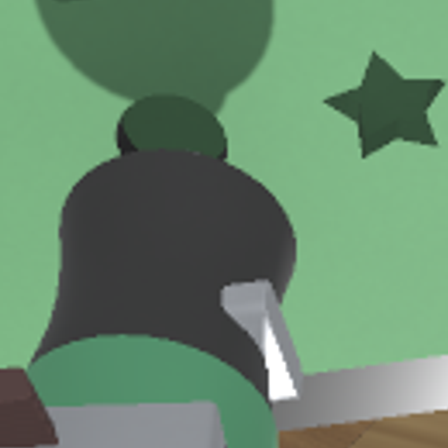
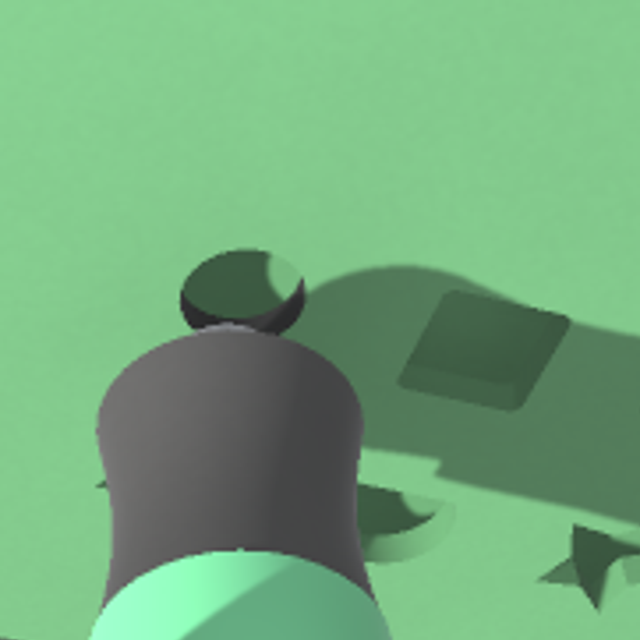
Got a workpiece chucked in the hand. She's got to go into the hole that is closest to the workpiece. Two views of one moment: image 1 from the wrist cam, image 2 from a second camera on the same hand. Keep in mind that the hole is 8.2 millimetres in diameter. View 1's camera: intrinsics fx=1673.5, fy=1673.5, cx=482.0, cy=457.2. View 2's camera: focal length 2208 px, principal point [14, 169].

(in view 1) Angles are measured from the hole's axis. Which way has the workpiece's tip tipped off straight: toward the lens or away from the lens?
Toward the lens, by 3°.
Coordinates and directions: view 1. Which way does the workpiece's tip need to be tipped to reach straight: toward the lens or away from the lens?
Away from the lens, by 3°.
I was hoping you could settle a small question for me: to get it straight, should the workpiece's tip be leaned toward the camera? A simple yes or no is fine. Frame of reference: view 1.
No
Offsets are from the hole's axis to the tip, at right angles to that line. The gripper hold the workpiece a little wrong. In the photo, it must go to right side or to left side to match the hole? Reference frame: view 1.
Left side
